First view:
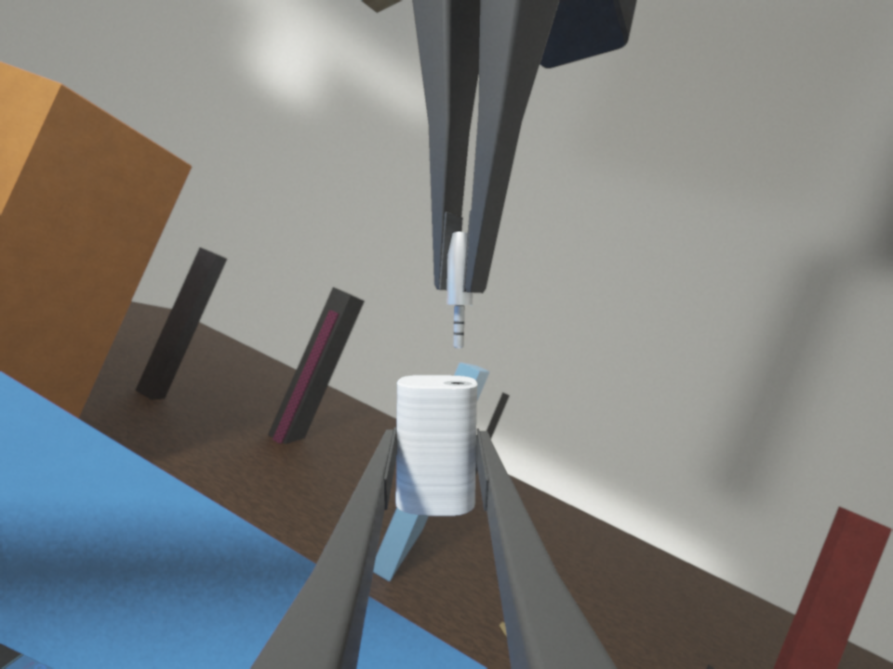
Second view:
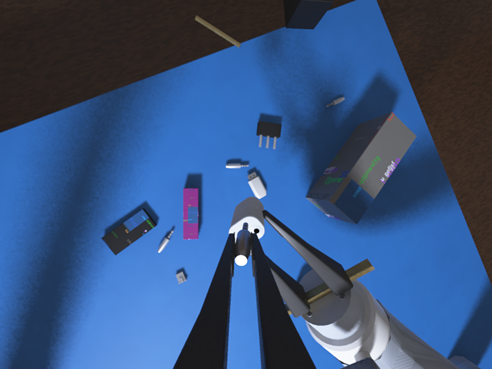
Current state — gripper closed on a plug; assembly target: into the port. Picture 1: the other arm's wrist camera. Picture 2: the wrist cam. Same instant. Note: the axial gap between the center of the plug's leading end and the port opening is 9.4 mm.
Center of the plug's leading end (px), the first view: x=458, y=347
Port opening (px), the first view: x=457, y=383
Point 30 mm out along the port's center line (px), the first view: x=459, y=282
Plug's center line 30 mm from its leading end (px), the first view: x=460, y=254
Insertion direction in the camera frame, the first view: [-0.02, 1.00, 0.06]
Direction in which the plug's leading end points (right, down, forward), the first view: [-0.02, 1.00, 0.05]
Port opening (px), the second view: x=256, y=230
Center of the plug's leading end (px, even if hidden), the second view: x=245, y=224
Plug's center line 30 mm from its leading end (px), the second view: x=242, y=252
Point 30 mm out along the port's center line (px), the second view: x=255, y=258
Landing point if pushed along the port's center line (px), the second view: x=246, y=217
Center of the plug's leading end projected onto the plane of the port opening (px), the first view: x=457, y=376
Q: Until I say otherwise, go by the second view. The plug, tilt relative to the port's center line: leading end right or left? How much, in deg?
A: 0°
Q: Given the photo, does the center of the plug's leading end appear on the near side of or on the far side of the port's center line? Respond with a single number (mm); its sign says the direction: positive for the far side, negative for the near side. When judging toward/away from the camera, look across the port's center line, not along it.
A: -9.2
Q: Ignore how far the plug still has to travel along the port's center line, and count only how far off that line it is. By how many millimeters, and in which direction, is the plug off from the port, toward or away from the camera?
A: 9.2 mm toward the camera
